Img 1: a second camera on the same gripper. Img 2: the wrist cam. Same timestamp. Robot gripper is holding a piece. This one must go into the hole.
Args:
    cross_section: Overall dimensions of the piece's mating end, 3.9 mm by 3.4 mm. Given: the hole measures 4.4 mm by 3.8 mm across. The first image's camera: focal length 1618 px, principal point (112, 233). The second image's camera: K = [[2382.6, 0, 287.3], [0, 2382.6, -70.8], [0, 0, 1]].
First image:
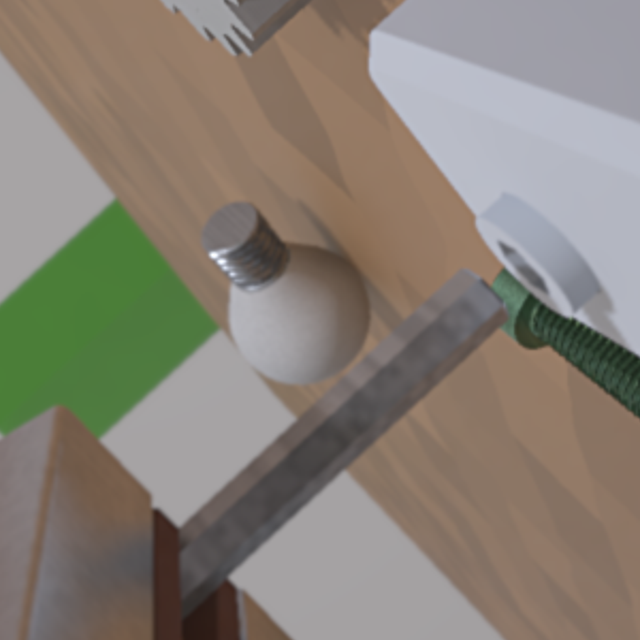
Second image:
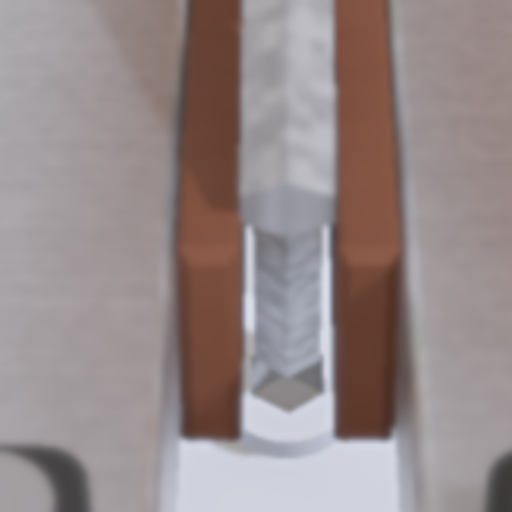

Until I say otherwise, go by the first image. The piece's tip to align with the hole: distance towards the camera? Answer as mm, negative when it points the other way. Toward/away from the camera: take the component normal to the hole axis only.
0.5
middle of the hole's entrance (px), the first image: (523, 267)
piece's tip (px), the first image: (488, 290)
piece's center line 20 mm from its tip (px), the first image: (226, 531)
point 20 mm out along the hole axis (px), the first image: (260, 508)
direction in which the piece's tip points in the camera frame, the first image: [0.74, -0.67, 0.02]
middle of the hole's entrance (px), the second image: (287, 374)
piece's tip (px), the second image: (287, 344)
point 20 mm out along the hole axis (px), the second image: (287, 184)
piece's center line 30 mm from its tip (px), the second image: (287, 24)
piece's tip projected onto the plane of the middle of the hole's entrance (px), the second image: (287, 364)
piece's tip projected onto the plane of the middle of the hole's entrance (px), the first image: (517, 263)
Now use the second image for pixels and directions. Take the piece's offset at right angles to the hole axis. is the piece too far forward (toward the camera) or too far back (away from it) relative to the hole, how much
too far back, 0.6 mm
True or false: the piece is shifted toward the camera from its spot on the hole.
False
